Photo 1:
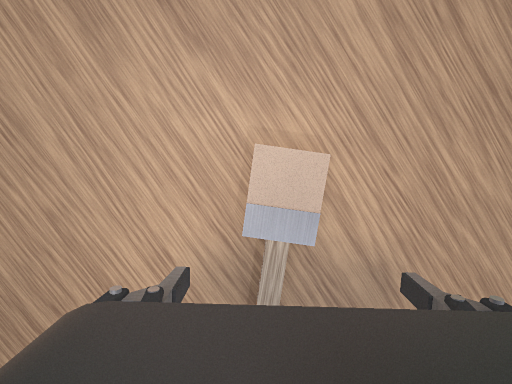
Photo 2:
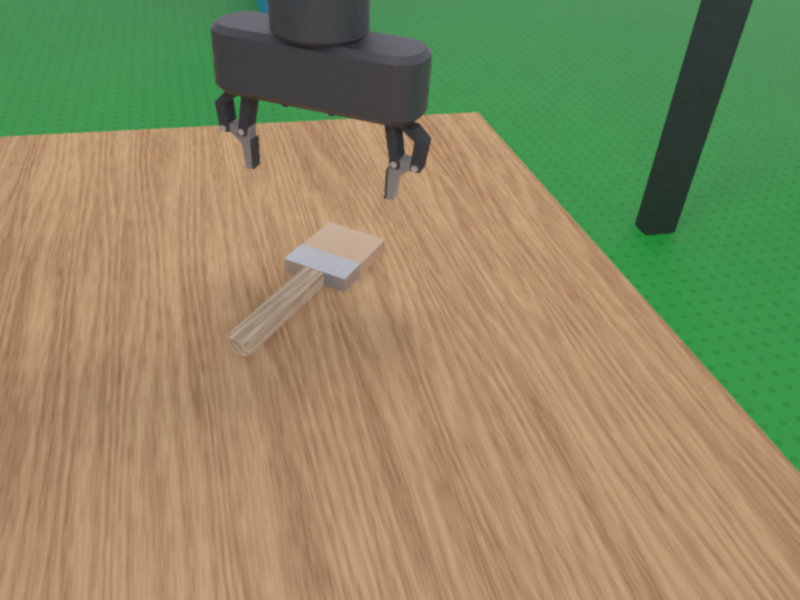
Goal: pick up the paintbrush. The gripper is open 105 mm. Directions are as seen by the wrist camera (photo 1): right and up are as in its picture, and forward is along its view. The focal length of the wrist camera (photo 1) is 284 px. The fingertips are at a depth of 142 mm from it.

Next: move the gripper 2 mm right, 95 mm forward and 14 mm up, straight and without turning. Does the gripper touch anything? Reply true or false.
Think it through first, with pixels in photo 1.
Path of the gripper's tip: (294, 278) to (281, 227)
Height above the table: 90 mm to -6 mm
After 90 mm, a finger hits the table at (215, 222).
Answer: true

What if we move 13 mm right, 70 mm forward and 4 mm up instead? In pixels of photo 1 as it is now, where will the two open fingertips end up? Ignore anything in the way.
(228, 242) and (369, 246)

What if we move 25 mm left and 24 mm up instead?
(140, 227) and (350, 232)

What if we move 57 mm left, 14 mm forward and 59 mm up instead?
(93, 162) and (283, 166)
